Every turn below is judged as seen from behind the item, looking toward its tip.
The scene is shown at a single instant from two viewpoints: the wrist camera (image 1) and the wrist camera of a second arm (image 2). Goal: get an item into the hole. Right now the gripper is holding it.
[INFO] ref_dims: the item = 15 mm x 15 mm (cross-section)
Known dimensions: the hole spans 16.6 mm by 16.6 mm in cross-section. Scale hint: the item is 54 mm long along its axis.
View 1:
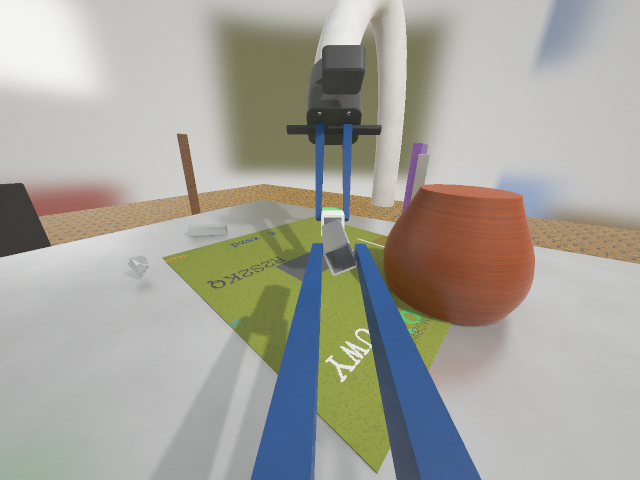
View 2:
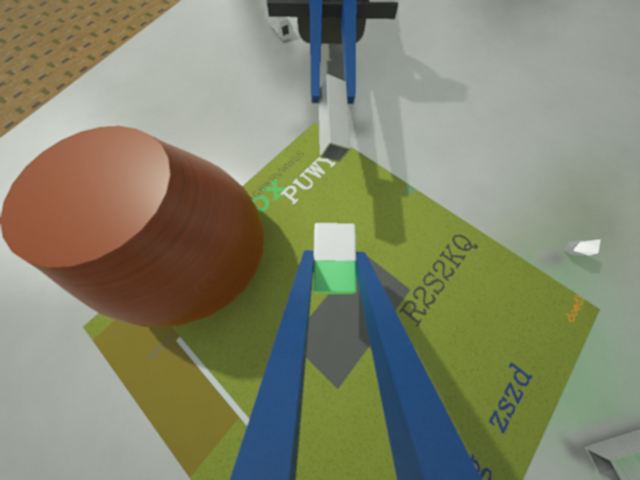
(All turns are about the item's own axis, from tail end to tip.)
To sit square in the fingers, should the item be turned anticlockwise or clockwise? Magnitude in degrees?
Clockwise, 23°
